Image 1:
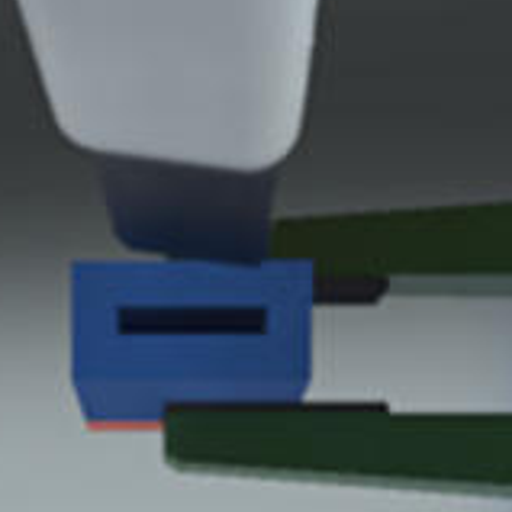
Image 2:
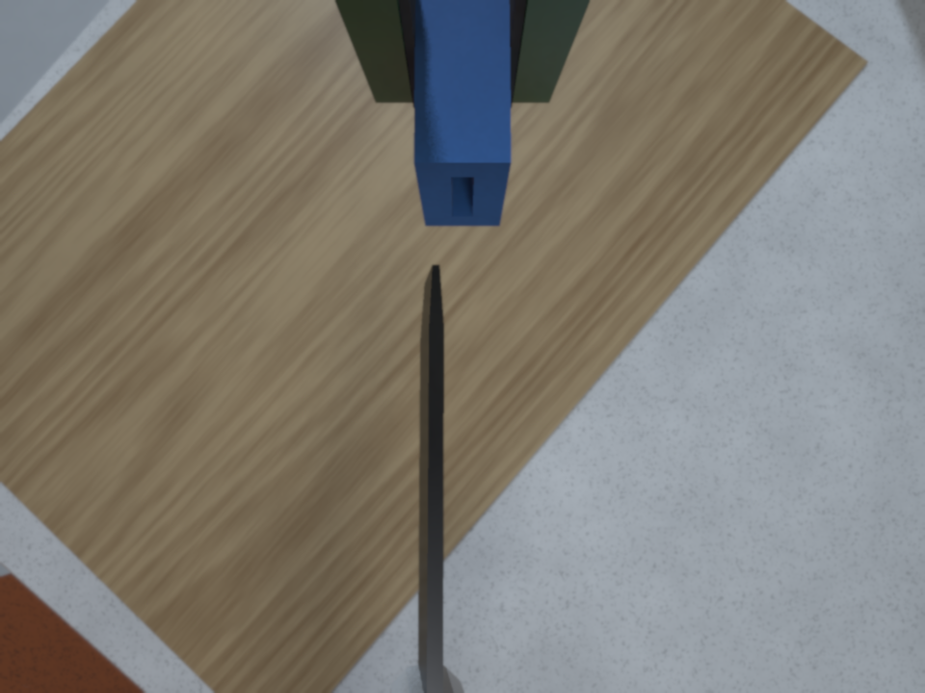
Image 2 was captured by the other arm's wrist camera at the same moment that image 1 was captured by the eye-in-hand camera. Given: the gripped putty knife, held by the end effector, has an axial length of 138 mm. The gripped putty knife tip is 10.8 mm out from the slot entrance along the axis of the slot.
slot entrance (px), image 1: (191, 320)
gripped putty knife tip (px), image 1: (194, 254)
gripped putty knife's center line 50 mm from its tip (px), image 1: (180, 106)
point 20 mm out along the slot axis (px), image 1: (193, 281)
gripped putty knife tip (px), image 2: (431, 274)
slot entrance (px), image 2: (462, 198)
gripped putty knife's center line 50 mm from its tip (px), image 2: (429, 663)
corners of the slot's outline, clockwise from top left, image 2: (450, 177), (474, 177), (472, 216), (452, 216)
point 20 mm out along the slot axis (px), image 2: (462, 342)
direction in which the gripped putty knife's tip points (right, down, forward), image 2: [0.00, -0.99, 0.11]
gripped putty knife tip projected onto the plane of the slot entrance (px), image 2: (432, 198)
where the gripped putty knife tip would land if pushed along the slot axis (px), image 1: (193, 277)

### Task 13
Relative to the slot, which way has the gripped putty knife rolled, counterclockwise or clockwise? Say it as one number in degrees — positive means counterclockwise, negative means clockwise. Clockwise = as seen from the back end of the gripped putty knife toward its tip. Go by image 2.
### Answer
-8.3

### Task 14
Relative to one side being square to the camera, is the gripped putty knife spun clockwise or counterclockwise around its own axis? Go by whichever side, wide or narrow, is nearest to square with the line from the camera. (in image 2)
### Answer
clockwise

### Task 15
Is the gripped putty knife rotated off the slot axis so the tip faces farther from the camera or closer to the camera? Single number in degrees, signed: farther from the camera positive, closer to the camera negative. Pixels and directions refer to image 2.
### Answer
-1.6

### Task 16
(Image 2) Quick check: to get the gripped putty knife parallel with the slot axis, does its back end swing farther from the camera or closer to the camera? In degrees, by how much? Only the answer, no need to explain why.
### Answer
closer, 1.6 degrees

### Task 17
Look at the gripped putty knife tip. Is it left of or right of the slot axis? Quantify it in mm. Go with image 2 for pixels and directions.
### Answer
left, 4.2 mm

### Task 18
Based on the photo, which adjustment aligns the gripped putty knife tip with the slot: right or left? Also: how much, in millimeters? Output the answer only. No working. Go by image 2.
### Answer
right, 4.2 mm
